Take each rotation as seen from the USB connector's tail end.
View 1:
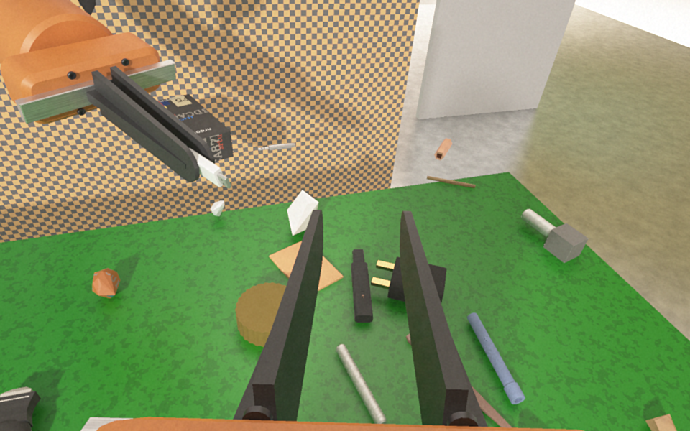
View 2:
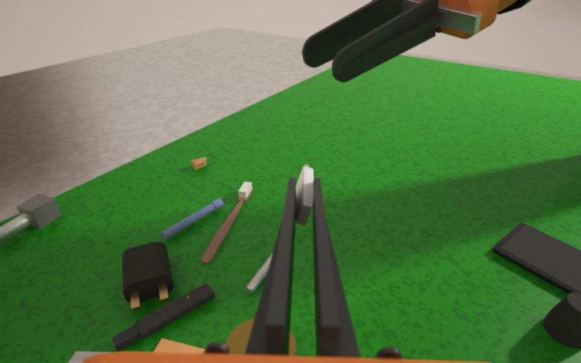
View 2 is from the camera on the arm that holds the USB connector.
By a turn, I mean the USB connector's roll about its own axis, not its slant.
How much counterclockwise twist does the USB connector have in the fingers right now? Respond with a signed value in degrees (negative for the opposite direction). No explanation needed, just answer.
-16
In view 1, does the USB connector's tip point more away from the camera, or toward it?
Toward
